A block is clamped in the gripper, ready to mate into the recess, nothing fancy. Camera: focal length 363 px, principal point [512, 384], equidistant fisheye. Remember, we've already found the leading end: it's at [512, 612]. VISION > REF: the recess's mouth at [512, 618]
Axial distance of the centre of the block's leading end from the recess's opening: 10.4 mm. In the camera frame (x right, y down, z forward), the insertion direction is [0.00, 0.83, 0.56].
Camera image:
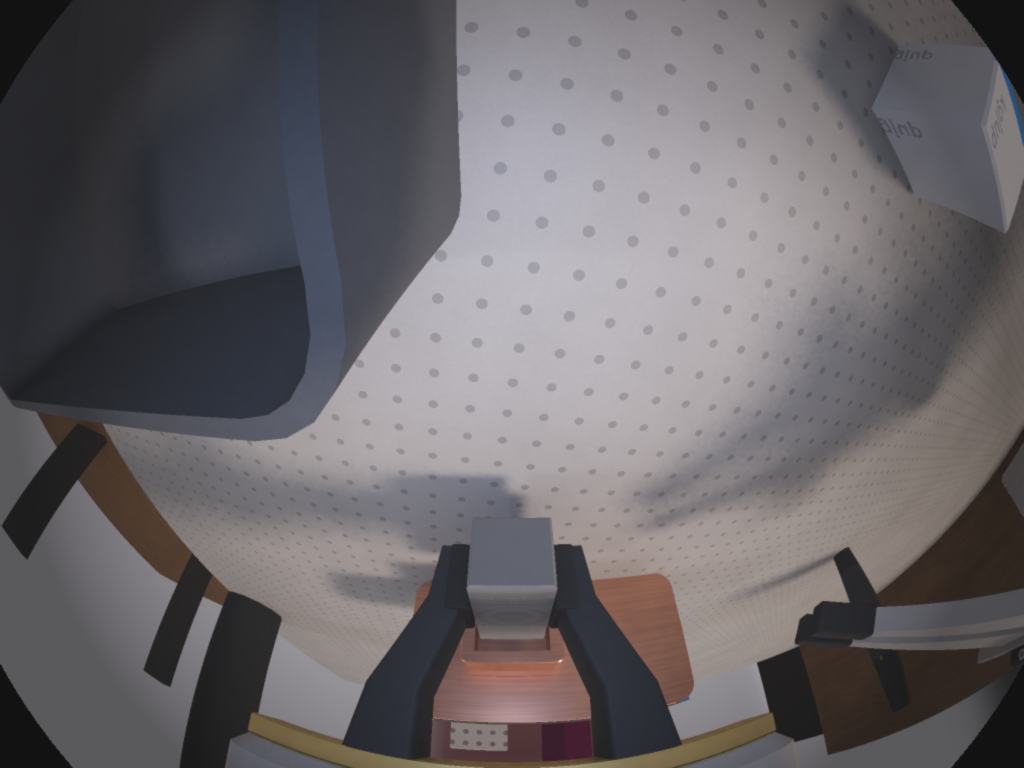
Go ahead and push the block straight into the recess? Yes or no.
Yes. It's lined up and straight, so guide it straight in.
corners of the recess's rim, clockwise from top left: [477, 586], [546, 586], [550, 650], [474, 650]
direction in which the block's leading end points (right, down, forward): [0.00, 0.82, 0.57]
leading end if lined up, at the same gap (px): [512, 609]
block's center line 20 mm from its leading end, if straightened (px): [512, 592]
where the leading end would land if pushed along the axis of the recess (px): [512, 621]
